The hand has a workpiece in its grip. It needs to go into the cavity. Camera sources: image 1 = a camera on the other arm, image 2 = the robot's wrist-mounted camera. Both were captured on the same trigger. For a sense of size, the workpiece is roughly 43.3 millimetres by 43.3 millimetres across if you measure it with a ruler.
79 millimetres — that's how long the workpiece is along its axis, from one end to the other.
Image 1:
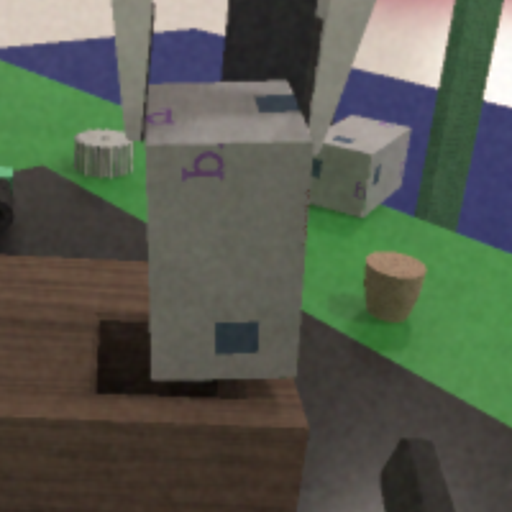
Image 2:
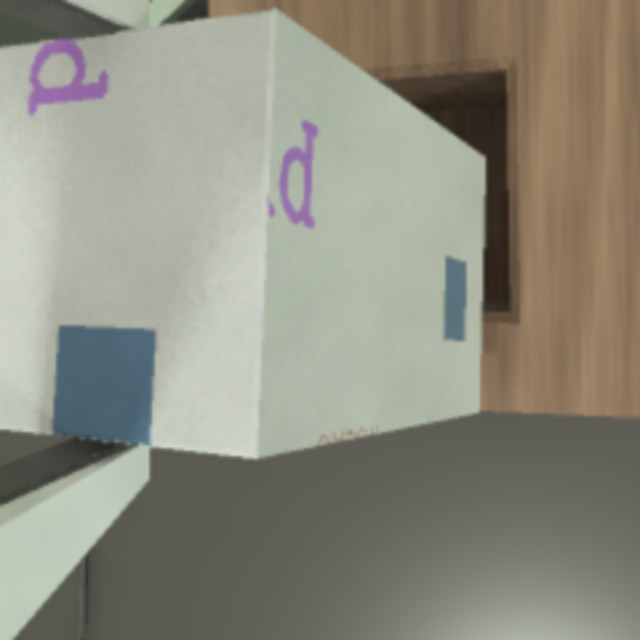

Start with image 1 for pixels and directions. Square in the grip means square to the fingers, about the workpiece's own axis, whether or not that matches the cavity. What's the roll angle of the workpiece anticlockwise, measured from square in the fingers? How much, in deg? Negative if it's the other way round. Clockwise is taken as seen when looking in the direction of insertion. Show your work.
Across its tip, its midline runs from [152, 335] to [283, 333]
Square in the fingers, that would run from [152, 335] to [283, 333]
So it's rolled about 0°
Answer: 0
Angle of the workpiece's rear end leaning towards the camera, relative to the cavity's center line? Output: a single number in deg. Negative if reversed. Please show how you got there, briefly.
Tip at [218, 334]
50 mm back along its center line: [220, 199]
If it were straight, that would be at [233, 191]
The difference has a component of 7.9 px nearer to the camera
At about 1.21 px/mm, that's 7.9 / 1.21 = 6.5 mm
Its rear end leans asin(6.5 / 50) = 7° that way, so its tip points further from the camera
Answer: 7
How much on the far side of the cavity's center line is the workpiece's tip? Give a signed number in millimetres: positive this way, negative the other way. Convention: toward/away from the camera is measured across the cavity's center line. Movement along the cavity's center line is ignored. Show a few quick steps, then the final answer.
Image 1: tip at [218, 334], cavity at [165, 352]
Image 2: tip at [364, 282], cavity at [387, 194]
Let g be the gap along the axis, d the offset away from image 1's camera, and s the offset to the right in image 1
s ≈ 16.6 mm
In image 1 it looks 7.1 mm out along the axis: 0.84 g + 0.53 d - 0.02 s = 7.1
In image 2 it looks -0.7 mm out along the axis: 0.25 g - 0.95 d - 0.18 s = -0.7
Solving: g = 8.9 mm, d = -0.1 mm
Answer: -0.1
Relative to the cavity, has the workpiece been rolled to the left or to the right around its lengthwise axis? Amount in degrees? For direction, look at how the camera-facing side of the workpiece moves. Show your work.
Across its tip, its midline runs from [152, 335] to [283, 333]
Matched to the cavity, that would run from [152, 336] to [283, 332]
So it's rolled about 1° to the left
Answer: left, 1°
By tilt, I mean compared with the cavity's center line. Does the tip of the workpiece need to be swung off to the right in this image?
No.
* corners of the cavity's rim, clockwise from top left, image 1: [99, 314], [224, 320], [241, 395], [95, 389]
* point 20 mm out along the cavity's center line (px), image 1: [169, 298]
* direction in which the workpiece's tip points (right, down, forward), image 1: [0.03, 0.89, 0.45]
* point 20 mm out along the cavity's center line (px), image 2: [359, 186]
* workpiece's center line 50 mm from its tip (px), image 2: [224, 256]
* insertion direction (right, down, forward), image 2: [0.35, 0.01, 0.94]
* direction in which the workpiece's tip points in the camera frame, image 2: [0.46, 0.09, 0.88]
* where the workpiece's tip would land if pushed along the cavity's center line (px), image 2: [376, 281]
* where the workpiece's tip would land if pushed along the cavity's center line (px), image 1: [215, 358]
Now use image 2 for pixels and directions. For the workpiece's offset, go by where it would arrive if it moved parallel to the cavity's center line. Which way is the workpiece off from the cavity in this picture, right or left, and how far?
Left, 2.0 mm
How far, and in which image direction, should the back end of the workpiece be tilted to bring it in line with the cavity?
7° to the right
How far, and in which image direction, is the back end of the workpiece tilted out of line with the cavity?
7° to the left
